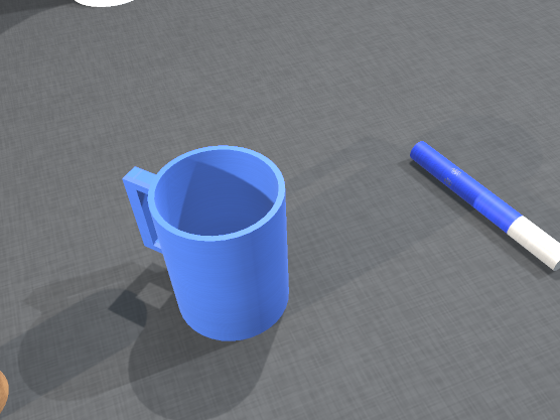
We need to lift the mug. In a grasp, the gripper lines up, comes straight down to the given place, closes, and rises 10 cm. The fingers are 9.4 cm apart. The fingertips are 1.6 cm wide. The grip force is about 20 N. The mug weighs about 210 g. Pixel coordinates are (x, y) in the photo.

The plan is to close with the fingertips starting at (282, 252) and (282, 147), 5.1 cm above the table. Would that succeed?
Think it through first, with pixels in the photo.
Way in: a finger hits the mug at (282, 199).
Answer: No
